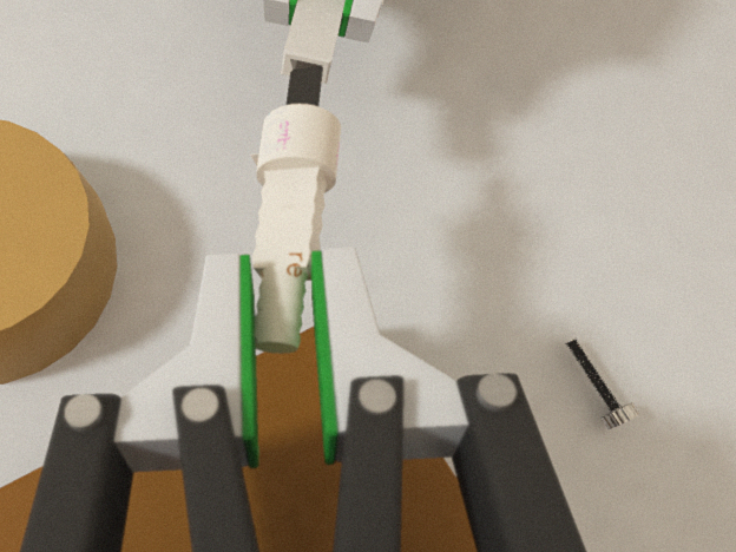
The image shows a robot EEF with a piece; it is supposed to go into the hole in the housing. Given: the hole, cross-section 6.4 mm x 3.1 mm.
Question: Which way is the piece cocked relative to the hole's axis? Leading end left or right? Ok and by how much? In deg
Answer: Left, 6°

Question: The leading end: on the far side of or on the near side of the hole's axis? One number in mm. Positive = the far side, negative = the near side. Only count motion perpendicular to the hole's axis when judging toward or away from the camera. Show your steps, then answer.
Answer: Leading end at (309, 72), hole at (305, 68)
Gap along the axis ≈ 4.6 mm
Pushed straight in, it lands at (313, 55)
Its miss has a component of 14.6 px to the near side
Scale that way ≈ 4.41 px/mm
Offset = 14.6 / 4.41 = 3.3 mm
Final answer: -3.3

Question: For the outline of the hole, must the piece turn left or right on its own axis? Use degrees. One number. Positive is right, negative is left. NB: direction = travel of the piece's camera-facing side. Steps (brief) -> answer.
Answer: Across its leading end, its midline runs from (295, 73) to (322, 70)
Matched to the hole, that would run from (295, 70) to (322, 74)
So it's rolled about 22° left
Final answer: +22

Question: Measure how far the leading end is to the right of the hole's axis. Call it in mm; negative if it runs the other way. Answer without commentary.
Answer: +0.8

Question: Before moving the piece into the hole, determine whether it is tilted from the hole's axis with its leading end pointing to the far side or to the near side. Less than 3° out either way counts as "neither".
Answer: Near side

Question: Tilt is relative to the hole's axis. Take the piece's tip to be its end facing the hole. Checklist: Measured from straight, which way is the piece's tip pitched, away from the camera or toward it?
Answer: The tip is pitched 9° toward the camera.

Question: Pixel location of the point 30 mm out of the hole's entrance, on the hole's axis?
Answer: (275, 188)

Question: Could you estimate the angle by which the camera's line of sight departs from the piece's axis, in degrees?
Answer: 49°

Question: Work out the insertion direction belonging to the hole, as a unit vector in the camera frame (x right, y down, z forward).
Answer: [0.19, -0.84, 0.51]

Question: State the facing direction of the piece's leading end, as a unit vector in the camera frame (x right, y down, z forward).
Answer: [0.12, -0.92, 0.36]

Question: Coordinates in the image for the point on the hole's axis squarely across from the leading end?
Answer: (301, 85)
